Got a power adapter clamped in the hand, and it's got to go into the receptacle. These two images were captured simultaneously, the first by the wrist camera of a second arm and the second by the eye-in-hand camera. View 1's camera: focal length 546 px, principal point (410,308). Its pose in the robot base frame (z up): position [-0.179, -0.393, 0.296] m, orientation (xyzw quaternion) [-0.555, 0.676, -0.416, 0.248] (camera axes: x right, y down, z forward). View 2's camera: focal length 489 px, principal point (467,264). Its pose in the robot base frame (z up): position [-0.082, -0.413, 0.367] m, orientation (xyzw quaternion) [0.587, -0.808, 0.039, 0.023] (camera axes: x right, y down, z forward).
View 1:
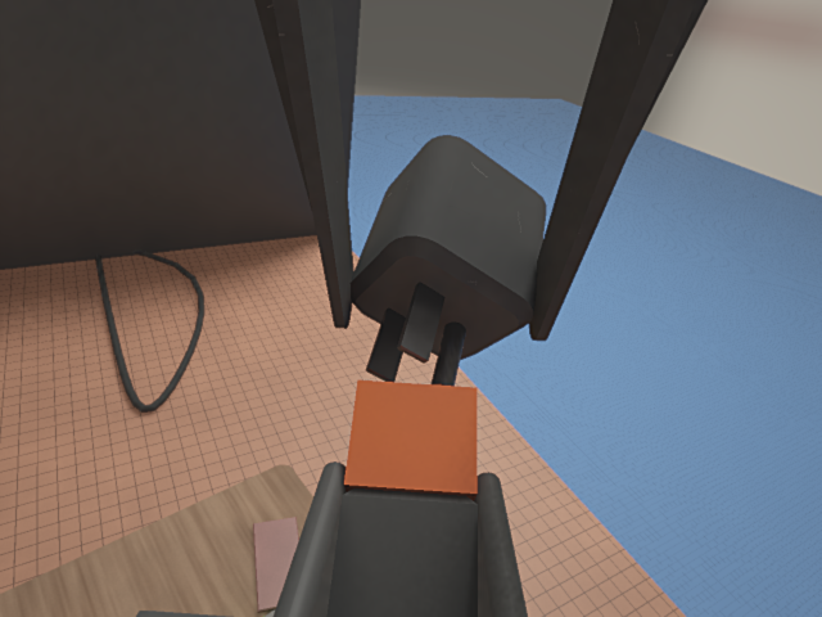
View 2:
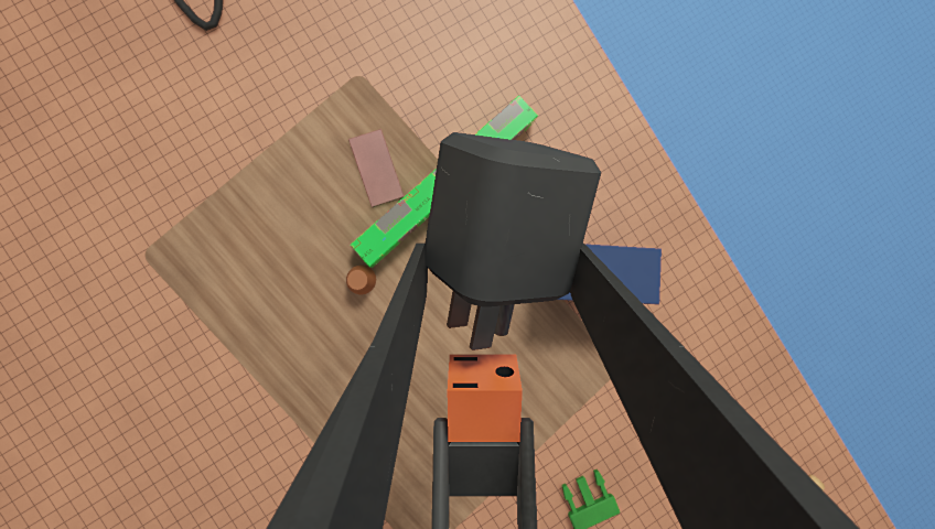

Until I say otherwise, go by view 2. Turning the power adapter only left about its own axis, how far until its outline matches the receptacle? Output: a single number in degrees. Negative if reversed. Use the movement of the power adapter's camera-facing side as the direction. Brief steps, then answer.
Across its leading end, its midline runs from (458,338) to (506,332)
Matched to the receptacle, that would run from (454,330) to (511,339)
So it's rolled about 31° right
So: 31
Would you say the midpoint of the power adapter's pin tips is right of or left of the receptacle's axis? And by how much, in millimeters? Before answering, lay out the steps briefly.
Leading end at (483,335), receptacle at (483,371)
Gap along the axis ≈ 8.1 mm
Pushed straight in, it lands at (482,359)
Its miss has a component of 1.1 px left
Scale that way ≈ 3.5 px/mm
Offset = 1.1 / 3.5 = 0.3 mm
So: left, 0.3 mm
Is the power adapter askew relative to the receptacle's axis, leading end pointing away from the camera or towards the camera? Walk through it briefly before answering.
If it were straight, the power adapter would be seen about 59° from end-on
It's seen about 63° from end-on
Its rear end leans 63 - 59 = 4° away from the camera, so its leading end points towards the camera
So: towards
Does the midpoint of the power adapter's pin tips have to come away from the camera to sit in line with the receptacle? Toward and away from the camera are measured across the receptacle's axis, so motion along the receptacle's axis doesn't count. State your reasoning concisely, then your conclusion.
View 2: leading end at (483,335), receptacle at (483,371)
View 1: leading end at (416,379), receptacle at (415,405)
Let g be the gap along the axis, d the offset away from view 2's camera, and s the offset to the right in view 2
s ≈ -0.3 mm
In view 2 it looks 10.1 mm out along the axis: 0.82 g + 0.57 d = 10.1
In view 1 it looks 5.0 mm out along the axis: 0.92 g - 0.4 d + 0.02 s = 5.0
Solving: g = 8.1 mm, d = 6.1 mm
So: no
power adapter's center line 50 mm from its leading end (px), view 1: (462,208)
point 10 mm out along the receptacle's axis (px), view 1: (418,355)
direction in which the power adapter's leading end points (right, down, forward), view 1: [-0.23, 0.78, -0.58]
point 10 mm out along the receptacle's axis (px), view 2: (484,340)
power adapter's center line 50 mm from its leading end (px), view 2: (519,160)
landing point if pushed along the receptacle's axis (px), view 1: (414,418)
